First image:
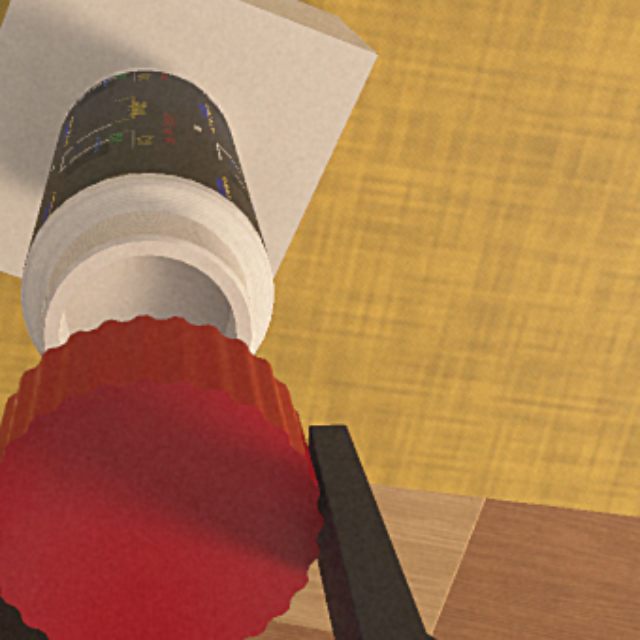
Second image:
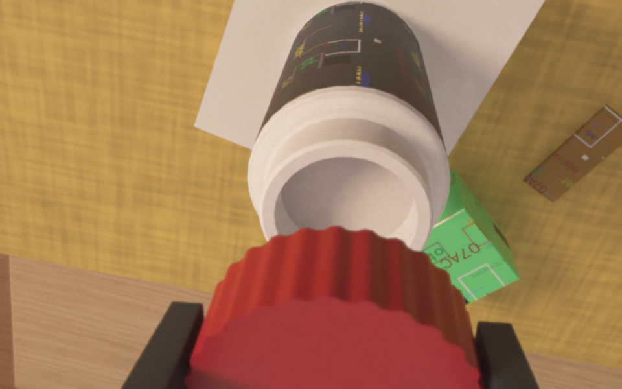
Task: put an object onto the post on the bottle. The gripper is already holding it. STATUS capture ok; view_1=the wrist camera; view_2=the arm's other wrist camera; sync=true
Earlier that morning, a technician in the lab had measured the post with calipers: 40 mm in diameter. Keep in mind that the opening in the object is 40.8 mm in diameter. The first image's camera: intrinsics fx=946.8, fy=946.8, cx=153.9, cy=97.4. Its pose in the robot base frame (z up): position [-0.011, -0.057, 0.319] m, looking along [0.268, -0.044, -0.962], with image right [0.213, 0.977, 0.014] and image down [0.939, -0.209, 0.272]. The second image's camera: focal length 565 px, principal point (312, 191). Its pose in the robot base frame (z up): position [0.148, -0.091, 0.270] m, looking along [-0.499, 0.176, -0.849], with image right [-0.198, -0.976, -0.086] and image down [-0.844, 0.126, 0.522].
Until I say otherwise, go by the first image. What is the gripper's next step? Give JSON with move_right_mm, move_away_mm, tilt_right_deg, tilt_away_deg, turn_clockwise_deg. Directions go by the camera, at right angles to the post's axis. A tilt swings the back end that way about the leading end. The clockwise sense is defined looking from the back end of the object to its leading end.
{"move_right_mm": 0.0, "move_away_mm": 0.4, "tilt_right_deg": 0, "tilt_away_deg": 0, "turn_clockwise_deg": 0}
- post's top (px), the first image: (148, 336)
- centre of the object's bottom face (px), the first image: (150, 452)
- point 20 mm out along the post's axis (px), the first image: (149, 399)
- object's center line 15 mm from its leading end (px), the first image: (151, 522)
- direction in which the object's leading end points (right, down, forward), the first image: [-0.01, -0.27, 0.96]
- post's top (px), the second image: (345, 220)
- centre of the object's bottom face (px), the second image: (337, 331)
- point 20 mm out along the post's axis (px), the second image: (341, 277)
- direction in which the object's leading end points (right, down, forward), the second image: [0.09, -0.52, 0.85]
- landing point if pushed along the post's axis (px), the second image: (344, 221)
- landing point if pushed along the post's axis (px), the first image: (148, 334)
